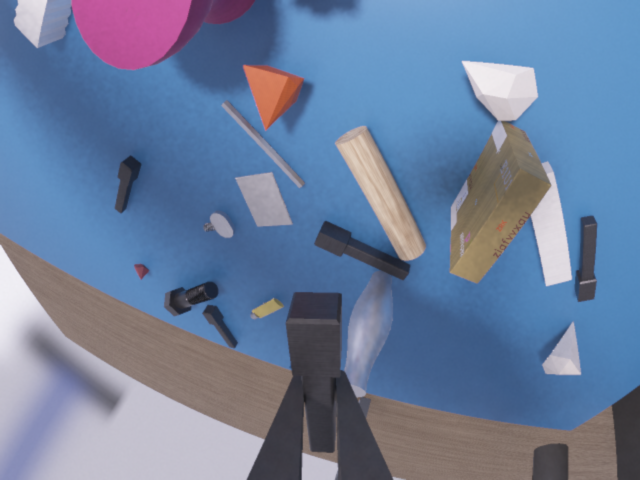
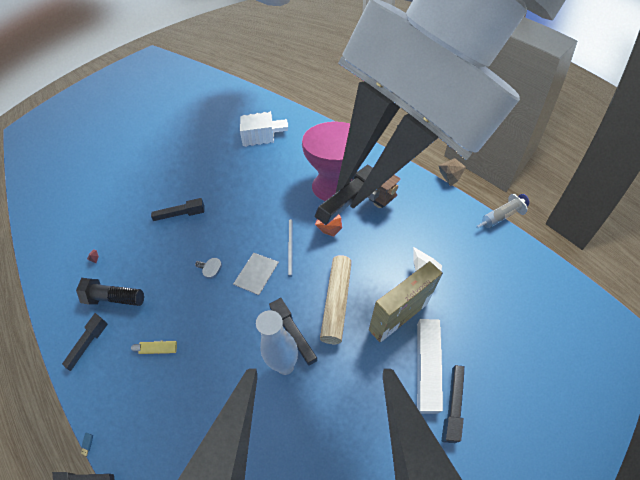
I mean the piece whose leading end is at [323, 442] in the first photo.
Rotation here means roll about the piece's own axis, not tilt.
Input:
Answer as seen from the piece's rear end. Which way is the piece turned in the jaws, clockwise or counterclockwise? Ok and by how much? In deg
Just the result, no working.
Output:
5 degrees clockwise
